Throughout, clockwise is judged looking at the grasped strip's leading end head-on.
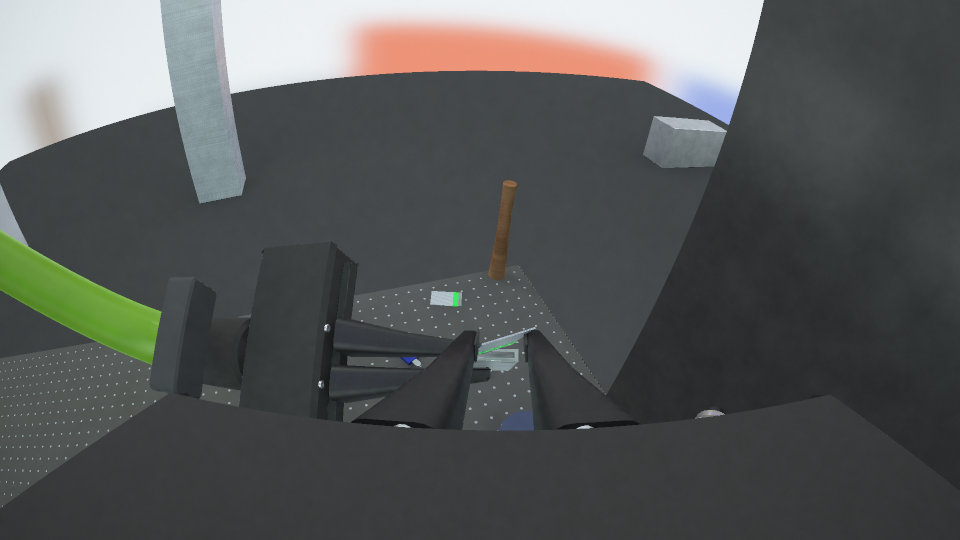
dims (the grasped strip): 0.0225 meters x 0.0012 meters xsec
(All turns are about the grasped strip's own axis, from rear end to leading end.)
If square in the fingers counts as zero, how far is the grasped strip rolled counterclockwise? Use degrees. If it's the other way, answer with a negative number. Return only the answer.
-19.6
